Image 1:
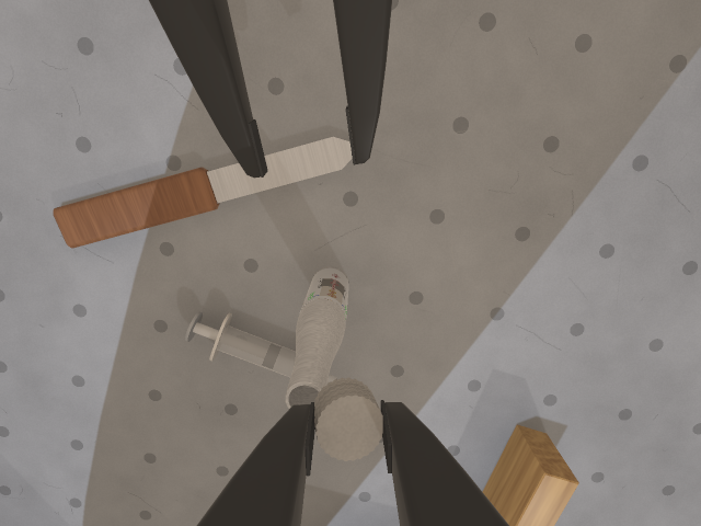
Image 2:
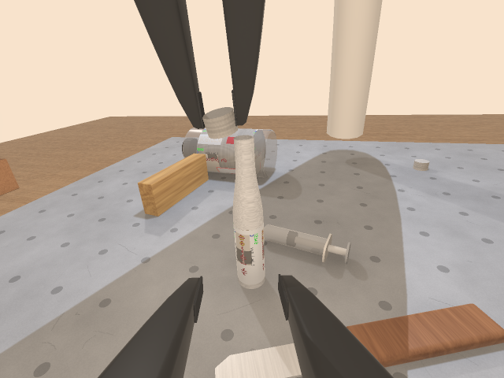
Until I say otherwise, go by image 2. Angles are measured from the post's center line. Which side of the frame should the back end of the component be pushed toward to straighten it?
Right

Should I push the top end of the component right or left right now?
Right

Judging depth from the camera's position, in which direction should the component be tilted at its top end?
Away from the camera's position

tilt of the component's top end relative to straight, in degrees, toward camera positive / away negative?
+7°

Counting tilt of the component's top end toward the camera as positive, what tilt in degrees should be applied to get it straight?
-7°

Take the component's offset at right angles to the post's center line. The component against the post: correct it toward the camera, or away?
toward the camera

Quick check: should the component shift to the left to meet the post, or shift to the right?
It should shift to the right.

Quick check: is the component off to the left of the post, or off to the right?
It's off to the left.

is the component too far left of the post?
yes
